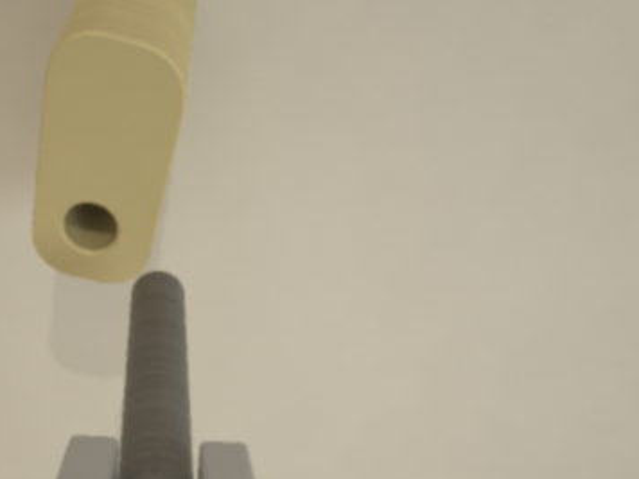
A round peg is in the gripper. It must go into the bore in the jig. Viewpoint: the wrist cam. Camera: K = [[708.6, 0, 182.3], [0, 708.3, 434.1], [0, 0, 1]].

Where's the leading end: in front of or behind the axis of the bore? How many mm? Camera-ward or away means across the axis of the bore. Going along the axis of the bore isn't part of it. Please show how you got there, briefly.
Leading end at [157, 293], bore at [90, 229]
Gap along the axis ≈ 18.3 mm
Pushed straight in, it lands at [162, 253]
Its miss has a component of 8.1 px away from the viewer
Scale that way ≈ 3.1 px/mm
Offset = 8.1 / 3.1 = 2.6 mm
Answer: Behind, 2.6 mm
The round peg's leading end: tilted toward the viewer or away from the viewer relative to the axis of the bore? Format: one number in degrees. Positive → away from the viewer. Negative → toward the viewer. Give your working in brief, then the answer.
Leading end at [157, 293]
50 mm back along its center line: [156, 407]
If it were straight, that would be at [140, 432]
The difference has a component of 25.2 px toward the viewer
At about 3.23 px/mm, that's 25.2 / 3.23 = 7.8 mm
Its tail end leans asin(7.8 / 50) = 9° that way, so its leading end points away from the viewer
Answer: +9
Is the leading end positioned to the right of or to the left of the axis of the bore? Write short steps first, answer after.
Leading end at [157, 293], bore at [90, 229]
Gap along the axis ≈ 18.3 mm
Pushed straight in, it lands at [162, 253]
Its miss has a component of 76.2 px to the right
Scale that way ≈ 3.63 px/mm
Offset = 76.2 / 3.63 = 21.0 mm
Answer: Right
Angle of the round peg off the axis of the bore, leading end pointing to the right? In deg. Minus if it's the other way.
-2
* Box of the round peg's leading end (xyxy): [135, 273, 180, 312]
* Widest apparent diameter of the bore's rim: 56 px
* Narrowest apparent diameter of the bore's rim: 46 px
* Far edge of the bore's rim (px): [86, 252]
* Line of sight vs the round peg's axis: 28°
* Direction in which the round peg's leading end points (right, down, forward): [-0.02, -0.63, 0.77]
